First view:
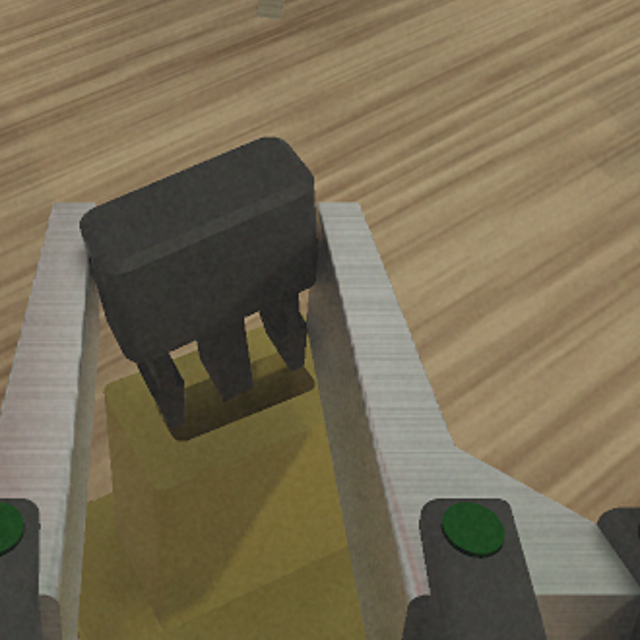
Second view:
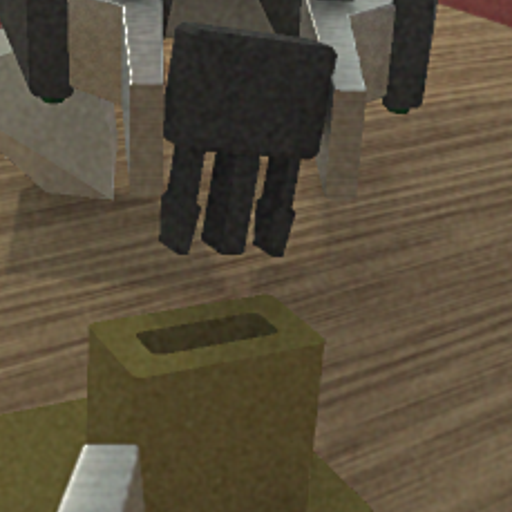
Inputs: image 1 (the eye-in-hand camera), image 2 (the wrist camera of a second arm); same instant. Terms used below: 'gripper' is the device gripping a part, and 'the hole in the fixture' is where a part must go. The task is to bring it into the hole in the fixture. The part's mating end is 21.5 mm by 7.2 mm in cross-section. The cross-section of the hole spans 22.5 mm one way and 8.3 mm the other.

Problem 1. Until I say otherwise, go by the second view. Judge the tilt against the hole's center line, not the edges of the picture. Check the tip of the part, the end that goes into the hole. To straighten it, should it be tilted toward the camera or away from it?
Away from it
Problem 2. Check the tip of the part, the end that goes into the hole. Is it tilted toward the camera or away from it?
Toward the camera
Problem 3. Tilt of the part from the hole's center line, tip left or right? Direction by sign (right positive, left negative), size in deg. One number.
-6
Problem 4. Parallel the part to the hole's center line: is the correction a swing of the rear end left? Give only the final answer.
yes
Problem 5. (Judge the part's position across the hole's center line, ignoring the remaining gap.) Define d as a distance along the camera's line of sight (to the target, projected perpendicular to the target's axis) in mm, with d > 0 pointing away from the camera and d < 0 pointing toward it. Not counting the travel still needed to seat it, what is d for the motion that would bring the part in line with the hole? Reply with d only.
-6.9
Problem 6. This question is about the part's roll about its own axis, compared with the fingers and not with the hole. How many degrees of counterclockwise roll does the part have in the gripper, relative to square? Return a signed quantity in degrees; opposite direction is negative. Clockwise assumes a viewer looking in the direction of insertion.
24
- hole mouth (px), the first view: [236, 393]
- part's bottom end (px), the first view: [226, 375]
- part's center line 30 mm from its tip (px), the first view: [200, 224]
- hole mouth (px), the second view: [207, 333]
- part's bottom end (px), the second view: [221, 249]
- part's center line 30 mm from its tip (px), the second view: [253, 65]
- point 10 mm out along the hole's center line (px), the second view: [211, 276]
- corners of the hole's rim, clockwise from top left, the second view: [132, 333], [257, 311], [281, 332], [154, 356]
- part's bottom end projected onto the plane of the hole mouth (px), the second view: [217, 314]
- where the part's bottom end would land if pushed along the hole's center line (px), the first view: [226, 434]
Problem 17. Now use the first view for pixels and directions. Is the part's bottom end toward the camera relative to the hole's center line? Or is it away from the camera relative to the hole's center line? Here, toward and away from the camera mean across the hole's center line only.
toward
